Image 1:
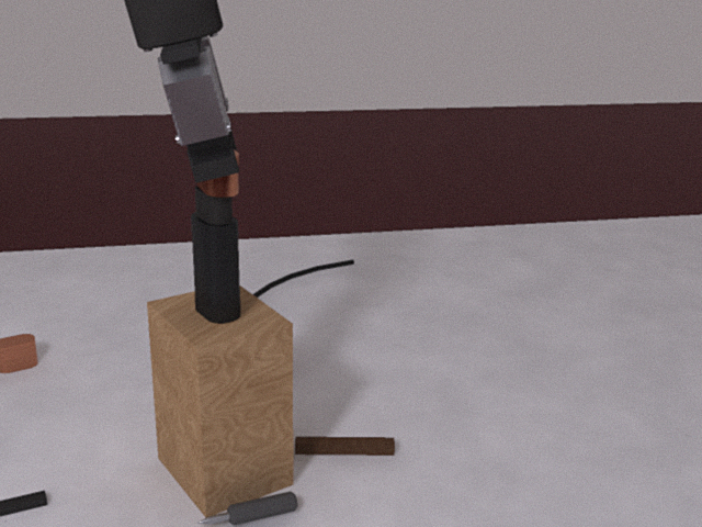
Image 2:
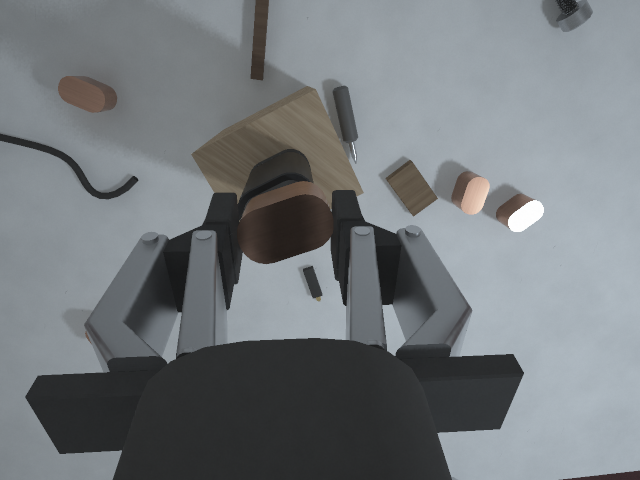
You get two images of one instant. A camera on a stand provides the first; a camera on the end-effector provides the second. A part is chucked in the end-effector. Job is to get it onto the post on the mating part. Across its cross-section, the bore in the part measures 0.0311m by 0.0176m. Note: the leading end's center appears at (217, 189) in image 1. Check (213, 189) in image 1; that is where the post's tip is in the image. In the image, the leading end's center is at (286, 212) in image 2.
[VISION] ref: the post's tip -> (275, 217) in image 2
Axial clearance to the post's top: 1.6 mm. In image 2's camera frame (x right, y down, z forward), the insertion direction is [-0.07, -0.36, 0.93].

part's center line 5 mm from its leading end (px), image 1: (217, 181)
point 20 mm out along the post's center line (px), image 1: (211, 158)
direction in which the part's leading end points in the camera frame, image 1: [-0.07, 0.93, 0.36]
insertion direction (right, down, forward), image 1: [-0.02, 0.93, 0.37]
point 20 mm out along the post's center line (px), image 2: (273, 234)
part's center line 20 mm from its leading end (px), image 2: (285, 226)
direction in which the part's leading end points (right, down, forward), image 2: [-0.07, -0.31, 0.95]
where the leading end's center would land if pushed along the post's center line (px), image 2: (286, 211)
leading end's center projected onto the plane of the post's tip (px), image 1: (217, 191)
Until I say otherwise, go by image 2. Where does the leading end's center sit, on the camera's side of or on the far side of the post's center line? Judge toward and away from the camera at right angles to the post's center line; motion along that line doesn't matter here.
camera's side
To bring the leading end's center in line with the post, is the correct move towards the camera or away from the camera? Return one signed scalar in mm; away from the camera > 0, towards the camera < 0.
3
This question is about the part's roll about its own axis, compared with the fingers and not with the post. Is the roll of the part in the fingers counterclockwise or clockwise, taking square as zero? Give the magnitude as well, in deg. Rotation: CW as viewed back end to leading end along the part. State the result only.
counterclockwise, 18°
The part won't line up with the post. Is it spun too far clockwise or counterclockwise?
It's spun 8° too far clockwise.
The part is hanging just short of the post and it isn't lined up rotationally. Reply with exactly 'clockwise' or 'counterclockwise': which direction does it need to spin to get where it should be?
counterclockwise
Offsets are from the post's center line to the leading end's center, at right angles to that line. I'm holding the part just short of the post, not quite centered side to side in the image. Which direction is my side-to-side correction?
Leftward.
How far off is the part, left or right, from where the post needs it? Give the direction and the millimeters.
4 mm right
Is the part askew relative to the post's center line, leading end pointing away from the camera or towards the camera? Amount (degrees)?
away, 3°
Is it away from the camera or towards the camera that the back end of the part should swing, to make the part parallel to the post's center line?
away
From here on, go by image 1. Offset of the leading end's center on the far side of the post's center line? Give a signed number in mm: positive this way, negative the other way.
-4
